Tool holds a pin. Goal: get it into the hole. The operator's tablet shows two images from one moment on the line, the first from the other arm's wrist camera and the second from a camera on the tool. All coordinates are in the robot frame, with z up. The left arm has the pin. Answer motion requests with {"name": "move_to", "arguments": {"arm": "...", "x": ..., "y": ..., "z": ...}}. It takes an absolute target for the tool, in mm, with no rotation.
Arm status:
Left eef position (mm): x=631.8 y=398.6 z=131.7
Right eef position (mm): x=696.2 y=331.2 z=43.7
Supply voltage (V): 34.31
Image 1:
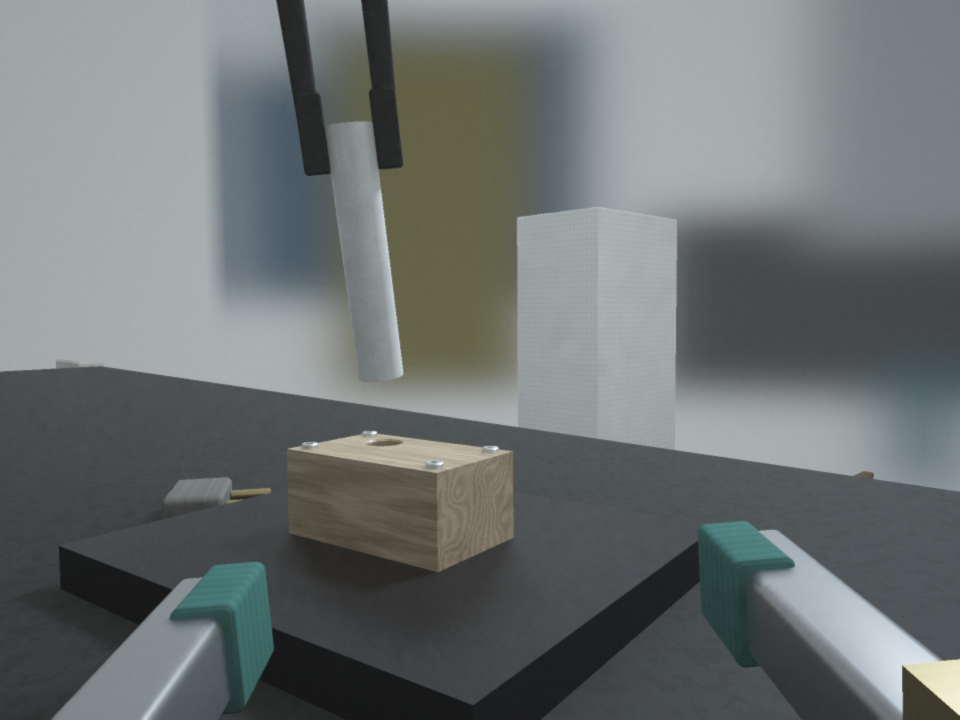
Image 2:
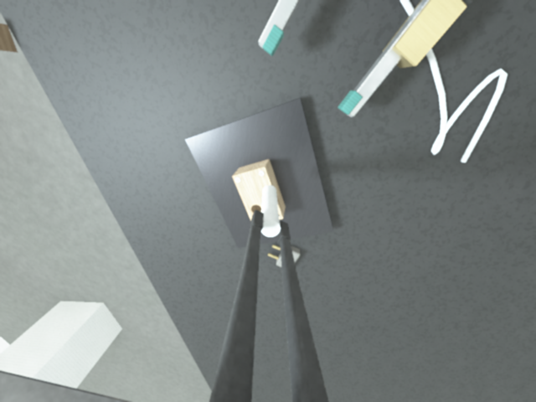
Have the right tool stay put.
{"name": "move_to", "arguments": {"arm": "right", "x": 696.2, "y": 331.2, "z": 43.7}}
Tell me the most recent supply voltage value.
34.31 V
